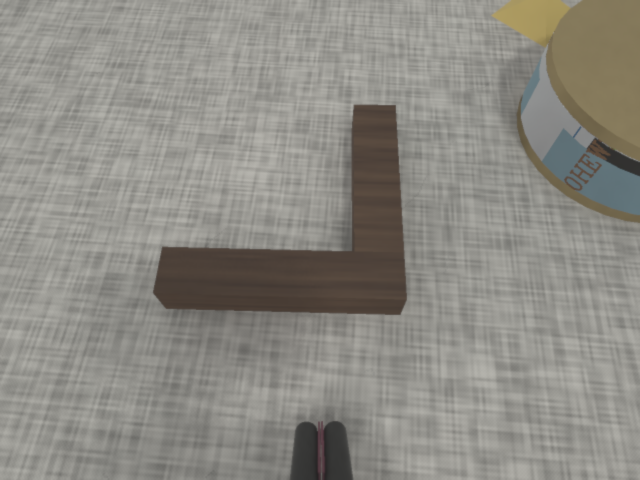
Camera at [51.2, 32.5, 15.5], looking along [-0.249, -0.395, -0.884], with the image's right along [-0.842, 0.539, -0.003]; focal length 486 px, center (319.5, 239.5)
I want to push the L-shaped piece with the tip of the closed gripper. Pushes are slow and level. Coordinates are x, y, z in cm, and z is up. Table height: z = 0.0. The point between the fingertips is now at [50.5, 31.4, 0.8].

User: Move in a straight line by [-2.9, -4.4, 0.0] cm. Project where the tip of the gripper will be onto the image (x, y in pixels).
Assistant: [323, 271]

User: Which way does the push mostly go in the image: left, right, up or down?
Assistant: up

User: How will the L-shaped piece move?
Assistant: It slides along with almost no turn.
